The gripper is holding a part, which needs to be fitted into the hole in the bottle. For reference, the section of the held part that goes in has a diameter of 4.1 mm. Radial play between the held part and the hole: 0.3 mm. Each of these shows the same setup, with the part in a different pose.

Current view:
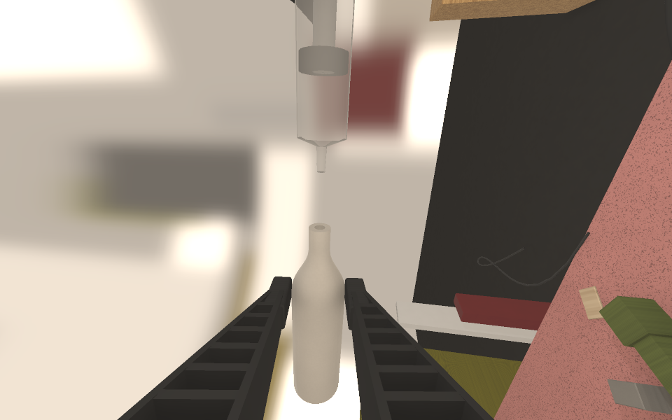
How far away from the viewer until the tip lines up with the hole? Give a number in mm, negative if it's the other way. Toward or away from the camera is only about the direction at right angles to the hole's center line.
0
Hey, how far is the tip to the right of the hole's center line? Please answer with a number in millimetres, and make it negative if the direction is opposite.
0

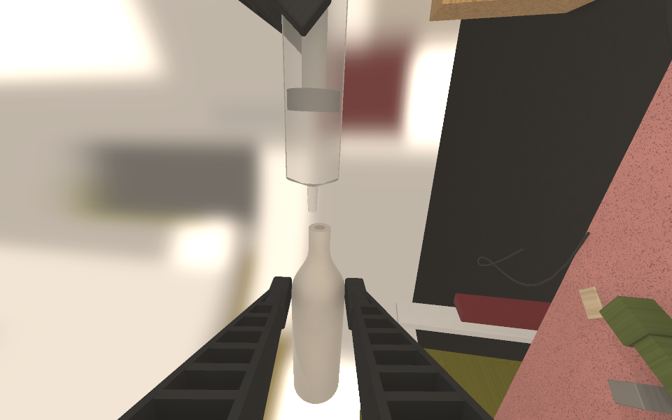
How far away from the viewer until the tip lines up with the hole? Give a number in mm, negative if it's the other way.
10
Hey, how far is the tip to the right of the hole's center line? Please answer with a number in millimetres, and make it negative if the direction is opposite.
-3

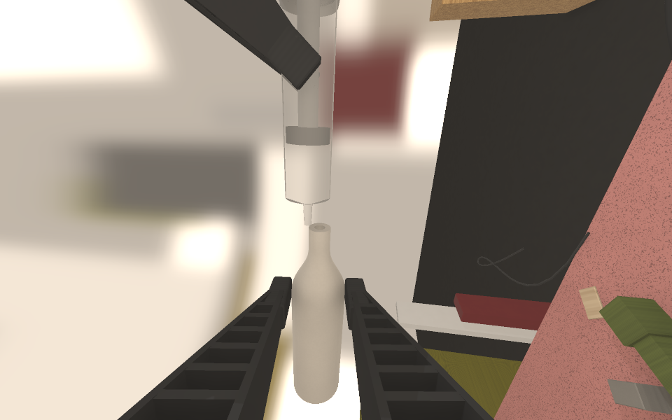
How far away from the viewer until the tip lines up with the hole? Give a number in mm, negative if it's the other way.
-3
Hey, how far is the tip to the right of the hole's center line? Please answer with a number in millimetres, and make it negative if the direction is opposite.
-5

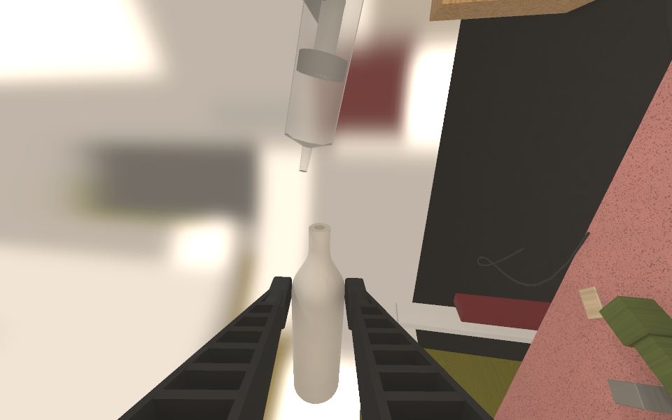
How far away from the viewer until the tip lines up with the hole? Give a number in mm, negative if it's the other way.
-3
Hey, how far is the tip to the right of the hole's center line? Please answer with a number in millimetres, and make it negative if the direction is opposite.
-7
